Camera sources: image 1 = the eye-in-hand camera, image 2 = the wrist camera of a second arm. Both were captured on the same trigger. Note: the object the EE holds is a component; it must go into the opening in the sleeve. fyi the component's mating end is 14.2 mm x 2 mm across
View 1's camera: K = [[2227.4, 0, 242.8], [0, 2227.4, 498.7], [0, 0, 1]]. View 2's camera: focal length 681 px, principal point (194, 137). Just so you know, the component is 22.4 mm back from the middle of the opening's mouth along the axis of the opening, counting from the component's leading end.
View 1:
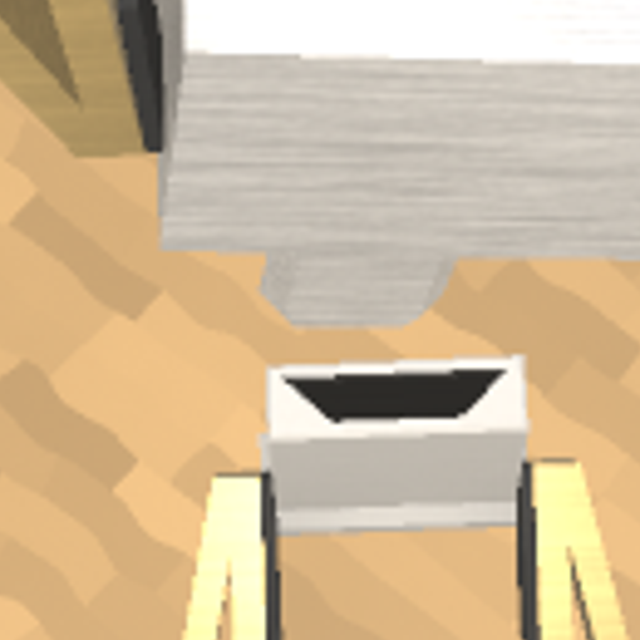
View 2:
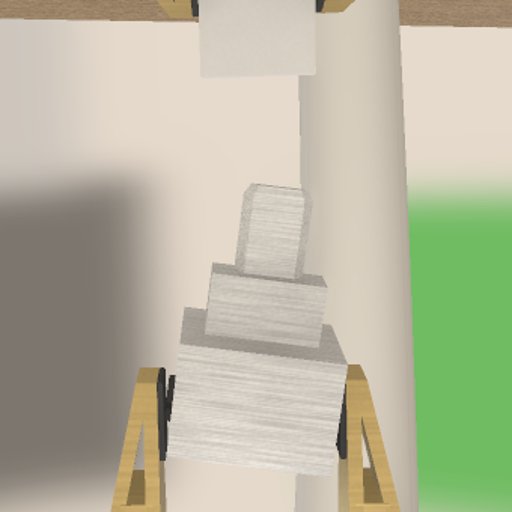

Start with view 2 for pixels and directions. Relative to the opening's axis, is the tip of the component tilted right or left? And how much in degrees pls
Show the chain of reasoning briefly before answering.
Tip at (280, 187)
50 mm back along its center line: (249, 418)
If it were straight, that would be at (284, 421)
The difference has a component of 35.0 px left
At about 4.77 px/mm, that's 35.0 / 4.77 = 7.3 mm
Its rear end leans asin(7.3 / 50) = 8° that way, so its tip points right
So: right, 8°
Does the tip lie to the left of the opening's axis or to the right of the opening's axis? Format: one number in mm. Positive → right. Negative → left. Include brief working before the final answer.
Tip at (280, 187), opening at (257, 76)
Gap along the axis ≈ 22.4 mm
Pushed straight in, it lands at (278, 75)
Its miss has a component of 21.3 px right
Scale that way ≈ 5.04 px/mm
Offset = 21.3 / 5.04 = 4.2 mm
So: +4.2
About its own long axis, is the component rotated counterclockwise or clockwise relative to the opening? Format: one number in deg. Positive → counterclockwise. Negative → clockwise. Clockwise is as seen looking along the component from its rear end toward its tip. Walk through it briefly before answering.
Across its tip, its midline runs from (252, 183) to (307, 190)
Matched to the opening, that would run from (252, 183) to (307, 190)
So it's rolled about 0°
So: 0
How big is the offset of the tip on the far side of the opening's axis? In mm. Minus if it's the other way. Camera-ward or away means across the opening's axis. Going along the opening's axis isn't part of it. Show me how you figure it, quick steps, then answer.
View 2: tip at (280, 187), opening at (257, 76)
View 1: tip at (347, 317), opening at (396, 396)
Let g be the gap along the axis, d the offset away from view 2's camera, and s the offset to the right in view 2
s ≈ 4.2 mm
In view 2 it looks 22.5 mm out along the axis: 1.0 g - 0.03 d = 22.5
In view 1 it looks 6.0 mm out along the axis: 0.37 g + 0.92 d - 0.13 s = 6.0
Solving: g = 22.4 mm, d = -1.9 mm
So: -1.9
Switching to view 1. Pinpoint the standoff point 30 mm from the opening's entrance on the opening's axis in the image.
(400, 247)
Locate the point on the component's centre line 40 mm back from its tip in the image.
(437, 46)
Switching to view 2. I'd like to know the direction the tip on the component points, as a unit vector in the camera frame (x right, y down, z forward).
[0.12, -0.99, -0.13]
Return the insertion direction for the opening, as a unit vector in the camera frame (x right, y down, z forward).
[-0.03, -0.99, -0.12]
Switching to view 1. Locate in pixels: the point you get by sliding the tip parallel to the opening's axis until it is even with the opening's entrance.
(350, 421)
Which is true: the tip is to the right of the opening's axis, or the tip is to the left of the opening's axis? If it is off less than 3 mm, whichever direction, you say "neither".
left
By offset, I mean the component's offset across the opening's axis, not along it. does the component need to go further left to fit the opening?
no
